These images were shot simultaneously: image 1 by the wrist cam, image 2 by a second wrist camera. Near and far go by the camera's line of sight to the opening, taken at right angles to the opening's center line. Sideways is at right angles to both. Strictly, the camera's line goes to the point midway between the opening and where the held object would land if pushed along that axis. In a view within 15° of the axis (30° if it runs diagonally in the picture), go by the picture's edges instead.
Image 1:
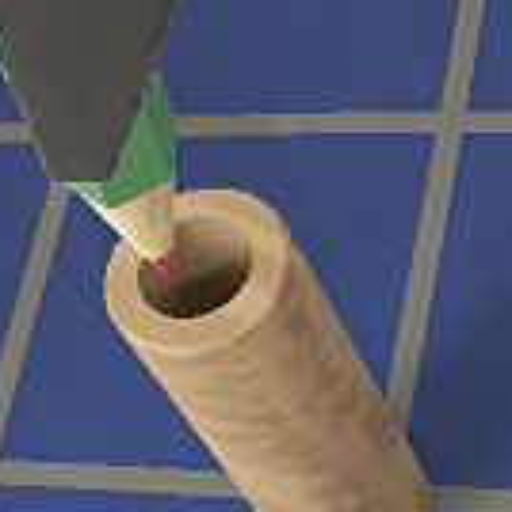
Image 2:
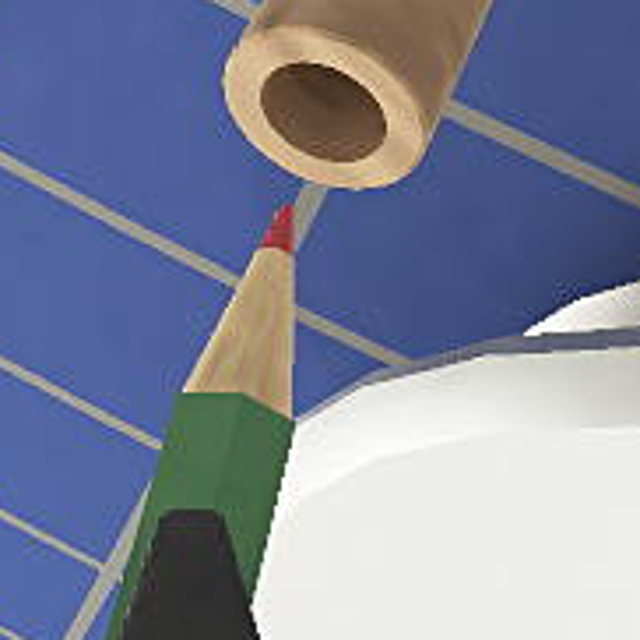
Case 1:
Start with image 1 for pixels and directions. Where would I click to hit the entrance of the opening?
[195, 266]

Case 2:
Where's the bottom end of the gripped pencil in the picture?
[166, 270]

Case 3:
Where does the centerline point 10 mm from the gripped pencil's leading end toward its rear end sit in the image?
[141, 210]

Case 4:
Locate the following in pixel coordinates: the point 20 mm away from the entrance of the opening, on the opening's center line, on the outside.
[102, 129]

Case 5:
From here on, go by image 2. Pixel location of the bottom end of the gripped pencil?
[287, 208]

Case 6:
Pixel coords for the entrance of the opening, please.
[322, 113]

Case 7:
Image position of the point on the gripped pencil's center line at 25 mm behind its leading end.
[211, 502]

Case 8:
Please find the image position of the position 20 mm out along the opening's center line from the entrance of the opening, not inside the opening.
[219, 305]

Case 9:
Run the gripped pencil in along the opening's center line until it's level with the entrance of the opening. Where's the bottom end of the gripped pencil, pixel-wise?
[317, 151]

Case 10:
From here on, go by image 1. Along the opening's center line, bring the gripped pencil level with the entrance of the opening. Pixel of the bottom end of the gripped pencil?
[194, 309]

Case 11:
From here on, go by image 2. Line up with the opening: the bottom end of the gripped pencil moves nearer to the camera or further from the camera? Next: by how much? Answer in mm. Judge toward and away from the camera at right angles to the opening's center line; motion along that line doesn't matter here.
nearer, 4.2 mm

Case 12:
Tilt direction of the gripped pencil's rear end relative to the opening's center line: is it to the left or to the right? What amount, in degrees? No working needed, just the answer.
right, 11°

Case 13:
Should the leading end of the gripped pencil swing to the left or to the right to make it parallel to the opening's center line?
right

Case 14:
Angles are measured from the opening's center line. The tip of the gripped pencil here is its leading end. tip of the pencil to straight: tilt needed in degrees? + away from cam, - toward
+4°

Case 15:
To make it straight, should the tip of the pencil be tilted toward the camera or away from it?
The tip should be tilted 4° away from the camera.
